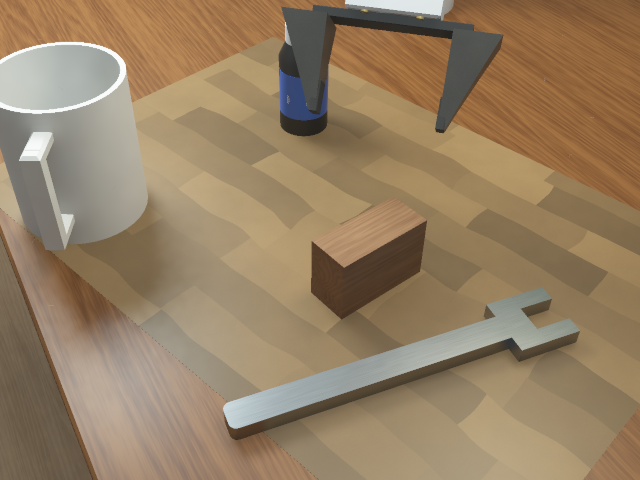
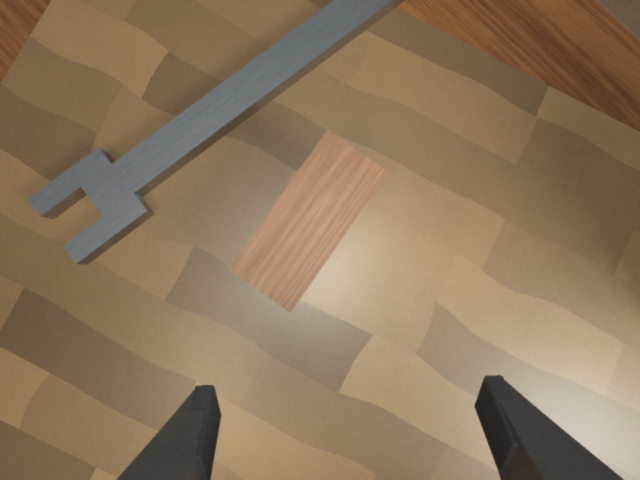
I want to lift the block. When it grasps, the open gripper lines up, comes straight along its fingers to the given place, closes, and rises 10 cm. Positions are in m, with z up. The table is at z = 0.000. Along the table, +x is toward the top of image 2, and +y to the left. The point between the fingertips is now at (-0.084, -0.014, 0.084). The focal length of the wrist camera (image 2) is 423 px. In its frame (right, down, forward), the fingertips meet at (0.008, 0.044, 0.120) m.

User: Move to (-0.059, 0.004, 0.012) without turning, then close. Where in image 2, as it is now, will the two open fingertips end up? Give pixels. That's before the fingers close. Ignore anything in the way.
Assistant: (214, 297) and (375, 293)

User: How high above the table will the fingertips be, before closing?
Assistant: 0.012 m

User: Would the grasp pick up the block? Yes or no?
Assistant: No
